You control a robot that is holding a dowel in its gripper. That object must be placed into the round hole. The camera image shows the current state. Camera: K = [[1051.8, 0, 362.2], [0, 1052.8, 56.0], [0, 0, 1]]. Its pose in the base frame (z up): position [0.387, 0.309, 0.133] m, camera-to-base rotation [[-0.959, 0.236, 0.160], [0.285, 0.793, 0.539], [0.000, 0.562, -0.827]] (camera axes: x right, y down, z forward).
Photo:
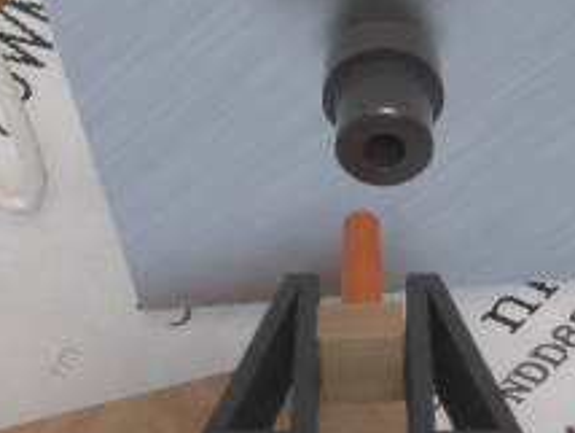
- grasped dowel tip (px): (360, 226)
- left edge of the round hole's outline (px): (362, 150)
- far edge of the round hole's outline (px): (384, 167)
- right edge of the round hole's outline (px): (406, 150)
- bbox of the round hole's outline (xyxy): [362, 133, 406, 167]
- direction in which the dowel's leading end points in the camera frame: [-0.01, -0.40, 0.92]
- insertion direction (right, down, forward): [0.00, -0.56, 0.83]
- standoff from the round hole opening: 2.3 mm
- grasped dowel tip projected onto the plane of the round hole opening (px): (360, 214)
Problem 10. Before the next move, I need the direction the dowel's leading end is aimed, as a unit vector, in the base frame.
[0.06, 0.18, -0.98]
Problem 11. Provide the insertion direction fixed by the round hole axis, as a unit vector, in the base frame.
[0.00, 0.00, -1.00]
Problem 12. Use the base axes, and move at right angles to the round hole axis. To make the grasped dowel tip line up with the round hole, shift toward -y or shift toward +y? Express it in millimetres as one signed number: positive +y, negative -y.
-9.9
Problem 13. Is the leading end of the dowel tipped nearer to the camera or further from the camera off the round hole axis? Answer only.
further
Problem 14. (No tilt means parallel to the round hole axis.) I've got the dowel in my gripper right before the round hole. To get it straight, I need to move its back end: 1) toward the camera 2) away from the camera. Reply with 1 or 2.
2
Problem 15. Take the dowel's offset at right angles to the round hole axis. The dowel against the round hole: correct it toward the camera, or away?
toward the camera
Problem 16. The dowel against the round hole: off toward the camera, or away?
away
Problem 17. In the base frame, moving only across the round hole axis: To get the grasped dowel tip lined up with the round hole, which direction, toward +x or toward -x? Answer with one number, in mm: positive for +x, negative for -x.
-6.2
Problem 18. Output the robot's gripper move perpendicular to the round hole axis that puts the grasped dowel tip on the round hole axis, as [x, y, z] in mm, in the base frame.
[-6.2, -9.9, 0.0]
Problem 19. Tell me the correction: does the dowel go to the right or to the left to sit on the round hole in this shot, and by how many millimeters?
To the right, 3.3 millimeters
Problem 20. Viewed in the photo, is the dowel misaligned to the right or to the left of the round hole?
Left
